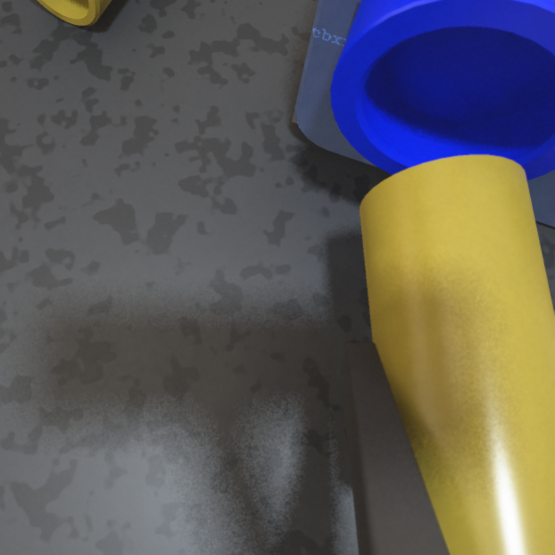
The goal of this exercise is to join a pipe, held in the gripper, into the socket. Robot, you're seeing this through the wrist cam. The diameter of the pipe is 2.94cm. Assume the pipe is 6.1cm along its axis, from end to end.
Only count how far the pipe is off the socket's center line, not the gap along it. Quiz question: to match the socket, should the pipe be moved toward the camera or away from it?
Toward it

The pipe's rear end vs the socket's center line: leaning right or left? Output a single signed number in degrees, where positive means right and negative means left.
21

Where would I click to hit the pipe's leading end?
(437, 199)

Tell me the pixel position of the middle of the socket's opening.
(454, 115)

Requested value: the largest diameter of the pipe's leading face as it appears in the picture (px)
170 px

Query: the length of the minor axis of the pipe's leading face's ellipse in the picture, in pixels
68 px

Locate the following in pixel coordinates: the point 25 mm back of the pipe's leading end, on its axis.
(456, 324)

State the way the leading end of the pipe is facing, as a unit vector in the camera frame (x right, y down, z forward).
[-0.02, -0.97, 0.26]

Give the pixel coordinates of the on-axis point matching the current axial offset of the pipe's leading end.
(440, 160)

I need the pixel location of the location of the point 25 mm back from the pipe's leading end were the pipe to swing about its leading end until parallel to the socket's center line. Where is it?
(403, 316)

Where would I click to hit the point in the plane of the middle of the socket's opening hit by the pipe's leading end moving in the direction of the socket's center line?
(449, 157)
